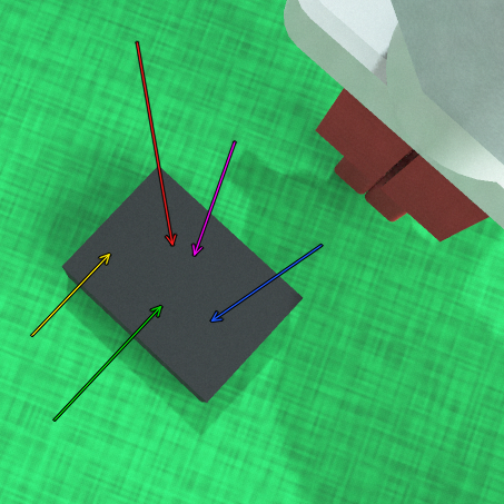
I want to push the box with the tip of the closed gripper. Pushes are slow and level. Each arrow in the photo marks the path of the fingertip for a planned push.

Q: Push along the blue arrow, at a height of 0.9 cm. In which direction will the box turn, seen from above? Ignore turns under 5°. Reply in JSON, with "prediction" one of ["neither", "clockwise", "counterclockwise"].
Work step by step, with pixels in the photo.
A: The push goes from (321, 245) to (211, 320).
In the photo, it goes mostly left.
The center of mass is at (180, 286).
The push's line passes below the center of mass.
Pushing left, below the center of mass, turns it clockwise.
Answer: {"prediction": "clockwise"}
